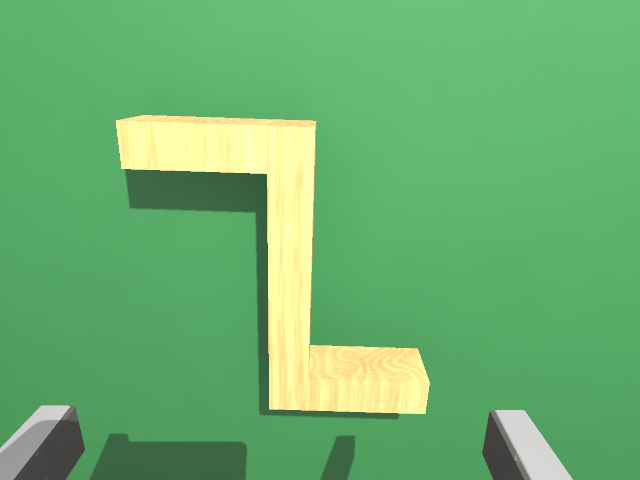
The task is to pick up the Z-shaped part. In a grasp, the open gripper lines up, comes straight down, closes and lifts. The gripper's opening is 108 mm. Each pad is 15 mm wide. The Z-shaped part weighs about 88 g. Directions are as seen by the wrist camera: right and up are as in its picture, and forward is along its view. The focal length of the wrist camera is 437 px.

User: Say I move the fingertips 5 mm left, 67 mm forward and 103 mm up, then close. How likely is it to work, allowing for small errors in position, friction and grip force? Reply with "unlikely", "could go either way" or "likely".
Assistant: unlikely

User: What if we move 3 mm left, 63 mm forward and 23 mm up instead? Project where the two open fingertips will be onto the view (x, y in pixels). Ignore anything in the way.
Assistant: (156, 305) and (419, 307)

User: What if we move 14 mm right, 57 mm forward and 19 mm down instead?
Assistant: (194, 414) and (466, 417)
